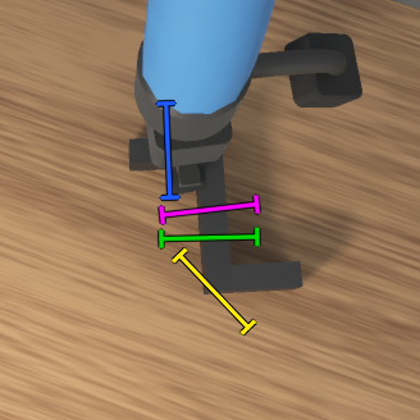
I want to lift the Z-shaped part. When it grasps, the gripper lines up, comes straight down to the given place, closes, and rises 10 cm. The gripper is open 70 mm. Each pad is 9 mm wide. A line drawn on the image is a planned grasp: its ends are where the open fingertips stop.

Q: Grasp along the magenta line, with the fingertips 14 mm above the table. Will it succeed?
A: Yes.
